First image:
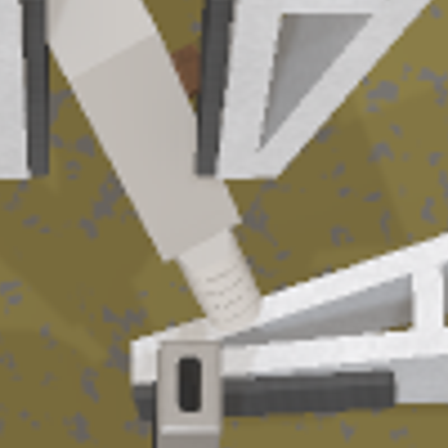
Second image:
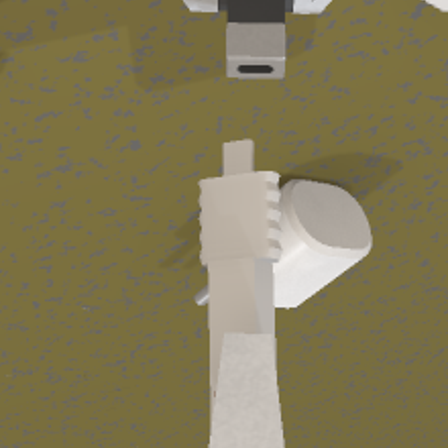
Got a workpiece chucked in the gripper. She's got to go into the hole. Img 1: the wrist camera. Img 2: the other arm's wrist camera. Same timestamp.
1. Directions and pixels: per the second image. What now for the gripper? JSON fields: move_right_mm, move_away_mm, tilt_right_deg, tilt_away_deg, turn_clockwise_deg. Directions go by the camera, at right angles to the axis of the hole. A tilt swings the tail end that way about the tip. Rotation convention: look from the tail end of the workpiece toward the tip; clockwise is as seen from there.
{"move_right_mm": 2.5, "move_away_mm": 2.5, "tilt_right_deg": -2, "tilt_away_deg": -14, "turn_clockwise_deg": 25}

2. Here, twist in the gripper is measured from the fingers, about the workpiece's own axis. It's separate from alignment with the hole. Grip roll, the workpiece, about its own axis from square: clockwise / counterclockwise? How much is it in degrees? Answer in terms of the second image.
25° counterclockwise
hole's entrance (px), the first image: [190, 384]
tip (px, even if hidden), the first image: [225, 292]
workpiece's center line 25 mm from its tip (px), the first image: [166, 171]
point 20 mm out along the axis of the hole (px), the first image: [199, 291]
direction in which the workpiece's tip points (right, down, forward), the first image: [0.25, 0.27, 0.93]
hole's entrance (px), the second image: [255, 69]
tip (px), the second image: [237, 142]
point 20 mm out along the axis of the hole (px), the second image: [254, 182]
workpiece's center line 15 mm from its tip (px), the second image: [240, 241]
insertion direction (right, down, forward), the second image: [0.02, -0.89, 0.46]
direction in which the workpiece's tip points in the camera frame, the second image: [-0.02, -0.97, 0.24]
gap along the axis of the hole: 14.6 mm
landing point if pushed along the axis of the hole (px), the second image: [239, 59]
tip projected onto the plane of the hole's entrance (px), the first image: [216, 359]

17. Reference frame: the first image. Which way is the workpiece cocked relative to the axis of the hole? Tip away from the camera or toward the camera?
away

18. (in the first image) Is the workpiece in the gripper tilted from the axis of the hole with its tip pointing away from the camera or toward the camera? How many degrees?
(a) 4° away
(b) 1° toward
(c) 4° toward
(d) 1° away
a
